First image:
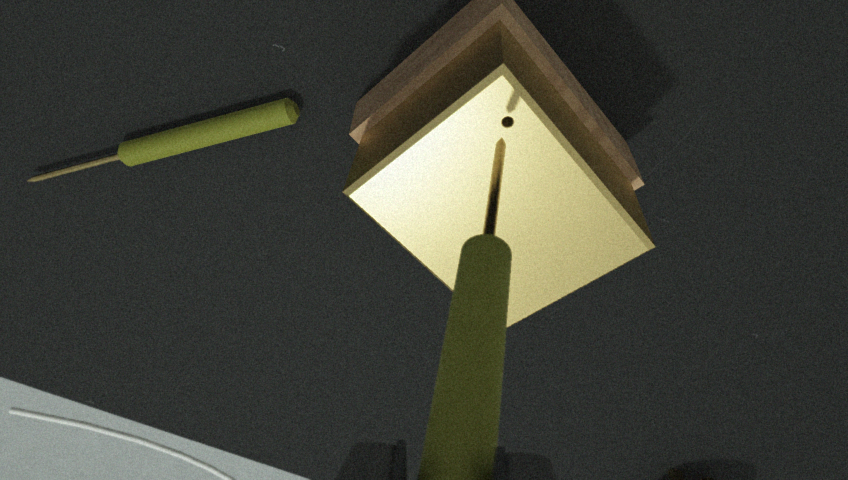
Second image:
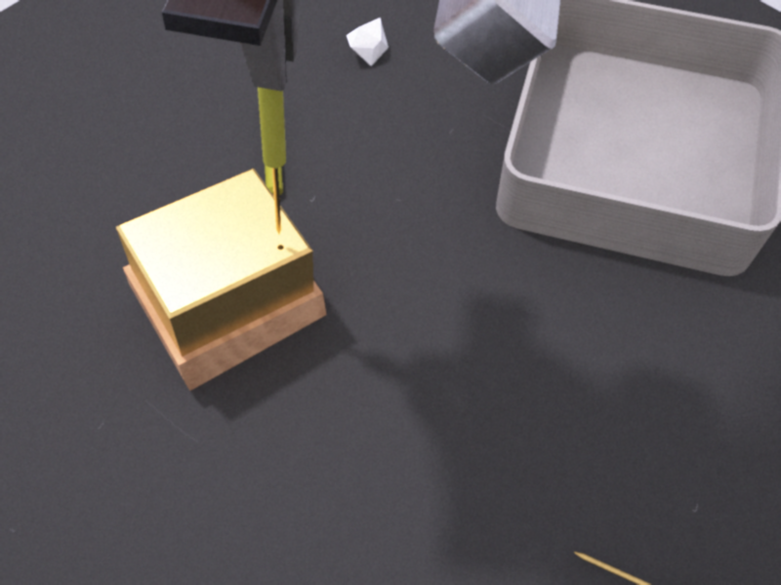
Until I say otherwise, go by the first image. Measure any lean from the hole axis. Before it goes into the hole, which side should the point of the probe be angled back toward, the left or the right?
It should be angled back toward the left.
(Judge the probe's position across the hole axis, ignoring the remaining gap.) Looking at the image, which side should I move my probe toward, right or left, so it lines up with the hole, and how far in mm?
Right, 1.5 mm
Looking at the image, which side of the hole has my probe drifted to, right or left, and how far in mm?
Left, 1.5 mm
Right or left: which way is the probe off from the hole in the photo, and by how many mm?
Left, 1.5 mm
